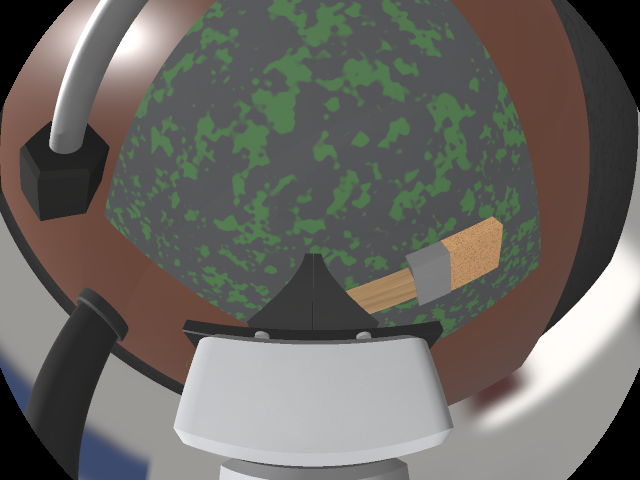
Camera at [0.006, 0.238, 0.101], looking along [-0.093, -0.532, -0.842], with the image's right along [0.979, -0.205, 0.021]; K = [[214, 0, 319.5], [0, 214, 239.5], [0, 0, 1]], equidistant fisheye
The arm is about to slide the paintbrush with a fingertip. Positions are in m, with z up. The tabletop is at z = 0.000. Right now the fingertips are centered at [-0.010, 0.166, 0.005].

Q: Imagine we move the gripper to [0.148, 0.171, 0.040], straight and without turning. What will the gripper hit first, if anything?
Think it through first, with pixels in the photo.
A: Path of the gripper's tip: [313, 257] to [559, 233]
Height above the table: 0.005 m to 0.040 m
Nothing is in the way.
Answer: Nothing

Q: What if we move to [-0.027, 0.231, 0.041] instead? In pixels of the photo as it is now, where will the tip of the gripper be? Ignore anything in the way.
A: [213, 172]
